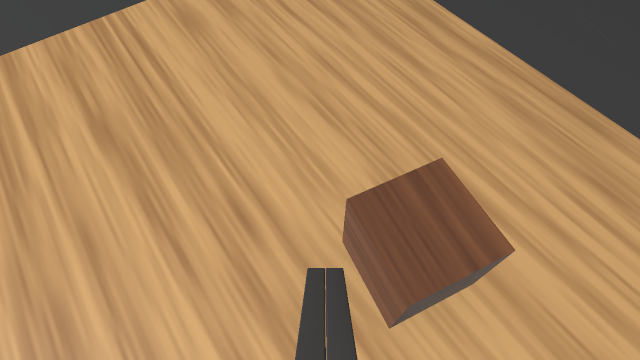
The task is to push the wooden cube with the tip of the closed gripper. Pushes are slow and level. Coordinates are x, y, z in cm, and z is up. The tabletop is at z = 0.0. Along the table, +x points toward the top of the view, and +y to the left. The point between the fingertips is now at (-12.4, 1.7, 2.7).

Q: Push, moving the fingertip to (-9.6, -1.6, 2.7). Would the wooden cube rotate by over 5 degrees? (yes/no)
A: yes

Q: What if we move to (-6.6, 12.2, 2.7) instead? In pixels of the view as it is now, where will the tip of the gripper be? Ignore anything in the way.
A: (94, 161)

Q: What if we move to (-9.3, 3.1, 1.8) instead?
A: (293, 221)
